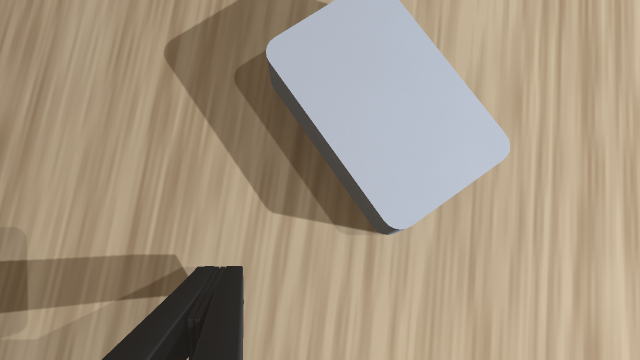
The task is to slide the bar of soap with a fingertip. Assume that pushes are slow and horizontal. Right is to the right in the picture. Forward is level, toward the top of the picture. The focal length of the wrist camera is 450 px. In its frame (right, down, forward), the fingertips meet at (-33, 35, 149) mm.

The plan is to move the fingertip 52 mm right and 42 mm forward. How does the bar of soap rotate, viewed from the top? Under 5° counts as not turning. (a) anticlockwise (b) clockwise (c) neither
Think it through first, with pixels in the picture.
The push goes from (220, 284) to (372, 162).
In the picture, it goes mostly right.
The center of mass is at (380, 109).
The push's line passes below the center of mass.
Pushing right, below the center of mass, turns it counterclockwise.
Answer: a
